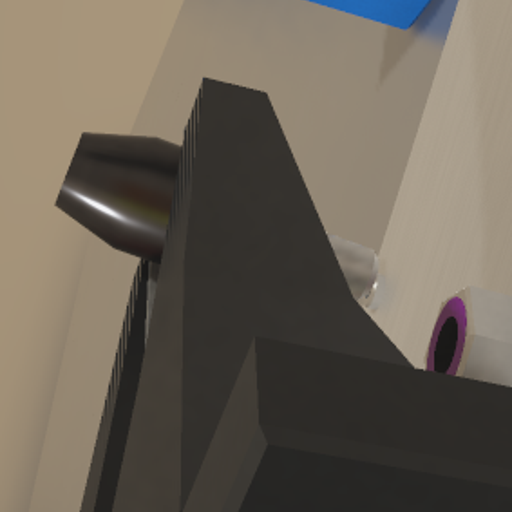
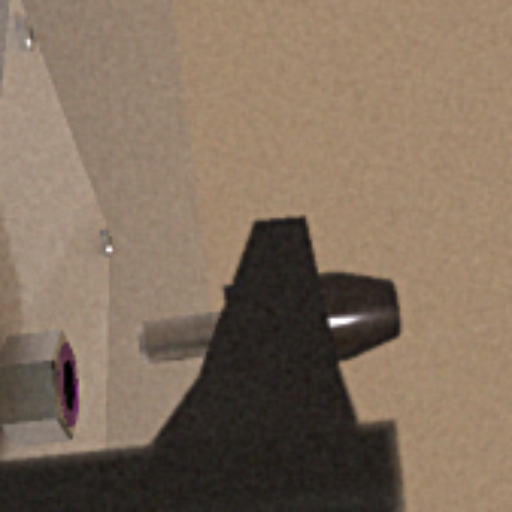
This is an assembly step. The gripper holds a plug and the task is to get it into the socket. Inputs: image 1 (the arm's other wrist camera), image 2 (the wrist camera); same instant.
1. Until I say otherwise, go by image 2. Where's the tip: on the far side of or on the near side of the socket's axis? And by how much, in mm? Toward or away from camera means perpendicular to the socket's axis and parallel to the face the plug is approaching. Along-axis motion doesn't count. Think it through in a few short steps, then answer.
Image 2: tip at (139, 343), socket at (68, 385)
Image 1: tip at (371, 277), socket at (446, 346)
Let g be the gap along the axis, d the offset away from image 2's camera, and s the offset downward in image 2
s ≈ -4.0 mm
In image 2 it looks 8.8 mm out along the axis: 0.98 g + 0.22 d = 8.8
In image 1 it looks -5.0 mm across the axis (down is positive): -0.97 d - 0.23 s = -5.0
Solving: g = 7.6 mm, d = 6.1 mm
So: Far side, 6.1 mm

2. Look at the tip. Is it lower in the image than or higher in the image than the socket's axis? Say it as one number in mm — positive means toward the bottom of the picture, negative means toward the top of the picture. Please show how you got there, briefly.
Tip at (139, 343), socket at (68, 385)
Gap along the axis ≈ 7.7 mm
Pushed straight in, it lands at (77, 350)
Its miss has a component of 33.1 px toward the top of the picture
Scale that way ≈ 8.24 px/mm
Offset = 33.1 / 8.24 = 4.0 mm
So: -4.0

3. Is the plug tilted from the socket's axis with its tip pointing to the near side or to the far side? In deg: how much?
Near side, 6°

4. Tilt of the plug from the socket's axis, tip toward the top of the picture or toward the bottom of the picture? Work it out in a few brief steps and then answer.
Tip at (139, 343)
30 mm back along its center line: (373, 311)
If it were straight, that would be at (376, 317)
The difference has a component of 7.0 px toward the top of the picture
At about 7.73 px/mm, that's 7.0 / 7.73 = 0.9 mm
Its back end leans asin(0.9 / 30) = 2° that way, so its tip points toward the bottom of the picture
So: Down

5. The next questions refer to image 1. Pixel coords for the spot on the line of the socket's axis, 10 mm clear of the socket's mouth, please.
(352, 323)

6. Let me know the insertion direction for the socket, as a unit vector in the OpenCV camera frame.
[0.93, 0.27, 0.23]

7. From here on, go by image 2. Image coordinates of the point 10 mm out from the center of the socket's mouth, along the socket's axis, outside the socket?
(153, 375)

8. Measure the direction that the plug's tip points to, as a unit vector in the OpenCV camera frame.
[-0.97, 0.12, -0.21]

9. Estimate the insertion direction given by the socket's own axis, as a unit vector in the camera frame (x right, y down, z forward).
[-0.99, 0.10, -0.10]

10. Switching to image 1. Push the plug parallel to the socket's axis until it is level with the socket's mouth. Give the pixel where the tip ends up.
(440, 295)

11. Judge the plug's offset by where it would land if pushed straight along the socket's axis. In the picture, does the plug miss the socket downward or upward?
It misses upward in the picture.

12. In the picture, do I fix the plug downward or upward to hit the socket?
Fix it downward in the picture.

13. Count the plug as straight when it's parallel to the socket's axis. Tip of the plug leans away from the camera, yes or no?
No

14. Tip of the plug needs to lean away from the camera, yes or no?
Yes
